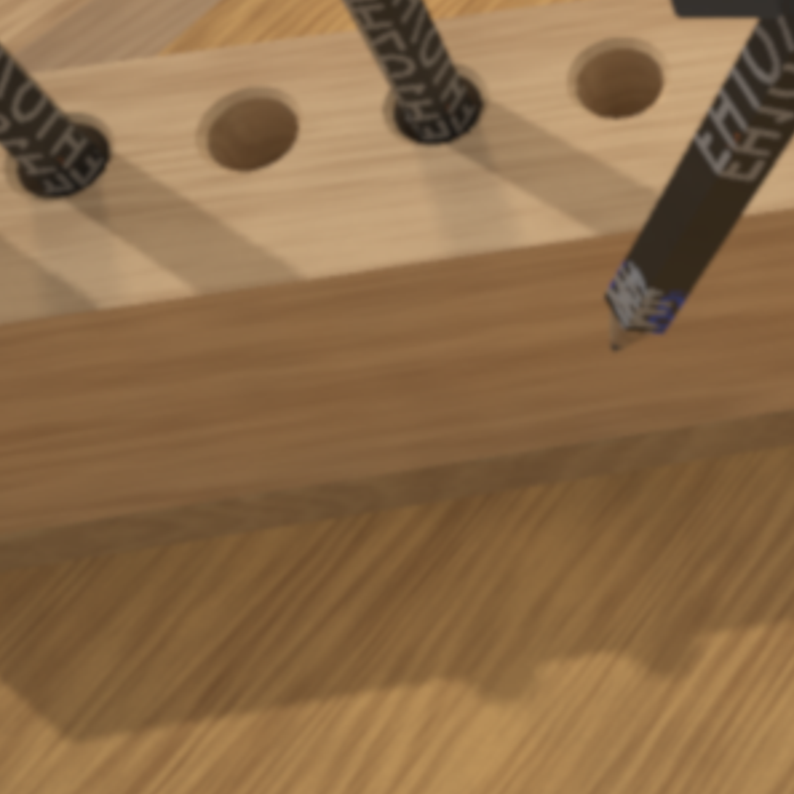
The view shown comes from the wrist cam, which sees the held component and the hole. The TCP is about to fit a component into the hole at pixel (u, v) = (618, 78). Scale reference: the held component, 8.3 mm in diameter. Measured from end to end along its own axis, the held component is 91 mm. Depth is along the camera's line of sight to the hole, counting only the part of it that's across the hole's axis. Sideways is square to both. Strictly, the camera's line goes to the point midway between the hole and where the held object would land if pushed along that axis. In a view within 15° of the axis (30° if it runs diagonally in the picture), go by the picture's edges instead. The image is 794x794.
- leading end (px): (614, 348)
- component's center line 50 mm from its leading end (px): (781, 74)
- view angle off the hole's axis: 39°
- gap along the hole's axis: 1.5 mm
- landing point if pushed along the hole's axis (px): (617, 354)
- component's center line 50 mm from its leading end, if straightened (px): (488, 57)
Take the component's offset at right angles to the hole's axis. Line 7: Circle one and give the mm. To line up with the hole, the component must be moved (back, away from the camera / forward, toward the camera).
Back, away from the camera, 36.3 mm
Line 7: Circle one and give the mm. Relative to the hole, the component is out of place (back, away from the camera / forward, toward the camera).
Forward, toward the camera, 36.3 mm
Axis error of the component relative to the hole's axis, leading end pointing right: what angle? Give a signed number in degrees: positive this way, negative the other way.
-25
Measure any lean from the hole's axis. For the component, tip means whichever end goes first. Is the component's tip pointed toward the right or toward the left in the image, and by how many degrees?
Toward the left, 25°
